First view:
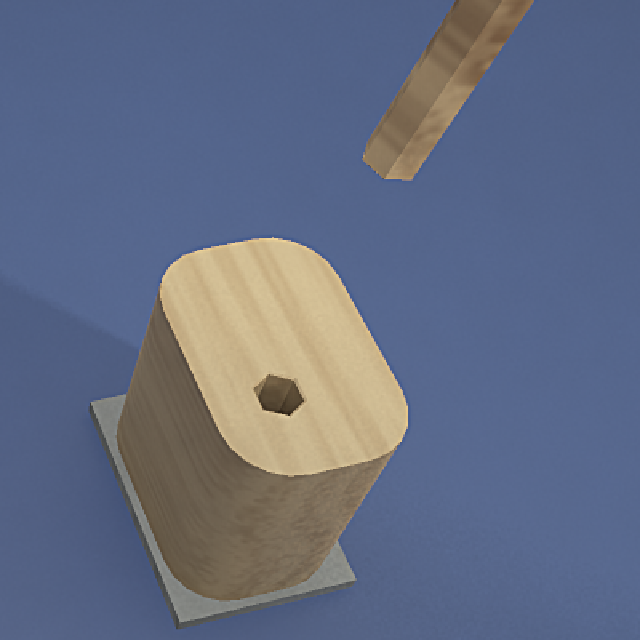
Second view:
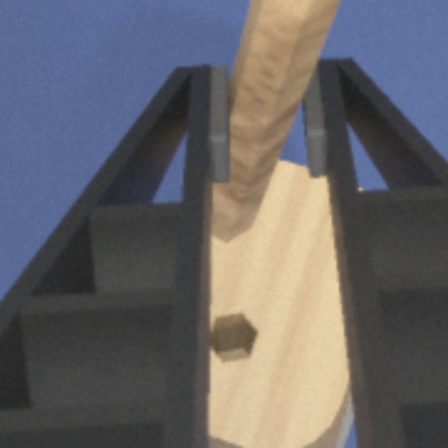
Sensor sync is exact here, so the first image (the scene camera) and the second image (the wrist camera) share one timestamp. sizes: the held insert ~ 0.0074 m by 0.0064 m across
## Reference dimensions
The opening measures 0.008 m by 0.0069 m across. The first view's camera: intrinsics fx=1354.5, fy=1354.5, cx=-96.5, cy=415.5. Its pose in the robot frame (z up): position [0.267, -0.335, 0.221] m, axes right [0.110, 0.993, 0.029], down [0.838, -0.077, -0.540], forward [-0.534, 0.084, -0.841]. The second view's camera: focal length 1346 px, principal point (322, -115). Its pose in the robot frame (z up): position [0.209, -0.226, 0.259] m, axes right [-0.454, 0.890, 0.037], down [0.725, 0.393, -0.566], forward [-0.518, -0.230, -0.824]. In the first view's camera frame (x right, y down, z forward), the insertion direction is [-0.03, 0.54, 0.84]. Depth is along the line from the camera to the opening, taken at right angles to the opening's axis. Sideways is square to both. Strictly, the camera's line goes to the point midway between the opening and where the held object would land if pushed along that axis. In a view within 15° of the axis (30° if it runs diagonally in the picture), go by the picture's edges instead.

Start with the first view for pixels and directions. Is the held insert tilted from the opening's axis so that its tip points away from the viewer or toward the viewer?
Toward

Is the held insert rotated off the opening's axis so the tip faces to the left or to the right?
Left

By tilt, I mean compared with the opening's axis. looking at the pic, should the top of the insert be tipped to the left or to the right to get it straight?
left

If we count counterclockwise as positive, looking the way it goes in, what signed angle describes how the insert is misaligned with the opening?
22°

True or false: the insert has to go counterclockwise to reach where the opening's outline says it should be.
False.

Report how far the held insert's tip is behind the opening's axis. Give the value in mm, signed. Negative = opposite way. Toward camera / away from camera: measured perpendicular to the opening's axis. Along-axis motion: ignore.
0.1
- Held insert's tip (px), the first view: (388, 161)
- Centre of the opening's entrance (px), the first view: (279, 393)
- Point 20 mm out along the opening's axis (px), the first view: (315, 316)
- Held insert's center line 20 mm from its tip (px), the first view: (470, 36)
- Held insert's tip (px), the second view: (225, 214)
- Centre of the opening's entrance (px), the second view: (232, 336)
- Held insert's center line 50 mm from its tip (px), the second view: (278, 50)
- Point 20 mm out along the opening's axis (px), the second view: (229, 295)
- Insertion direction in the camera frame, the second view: [-0.04, 0.57, 0.82]
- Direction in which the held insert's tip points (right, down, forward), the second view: [-0.16, 0.51, 0.85]
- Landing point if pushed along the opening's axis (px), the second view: (232, 335)
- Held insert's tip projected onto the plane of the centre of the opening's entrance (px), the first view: (278, 393)
